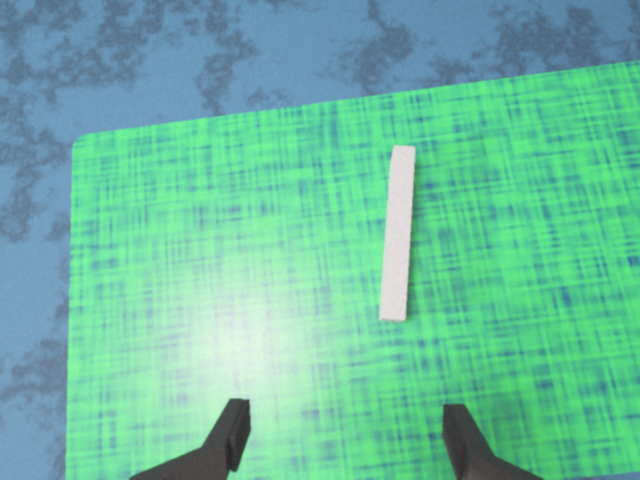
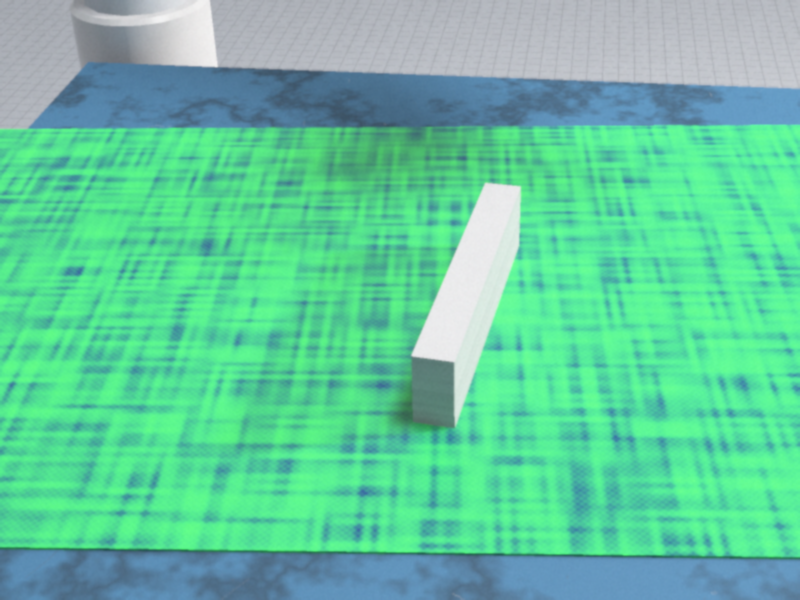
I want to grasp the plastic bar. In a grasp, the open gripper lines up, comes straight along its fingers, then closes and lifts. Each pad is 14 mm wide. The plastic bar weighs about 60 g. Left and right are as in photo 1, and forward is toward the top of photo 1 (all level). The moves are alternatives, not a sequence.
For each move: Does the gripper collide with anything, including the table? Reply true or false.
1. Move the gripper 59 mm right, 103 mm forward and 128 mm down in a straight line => false
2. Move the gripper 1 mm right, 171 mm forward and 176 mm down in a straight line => true
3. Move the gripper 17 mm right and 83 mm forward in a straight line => false
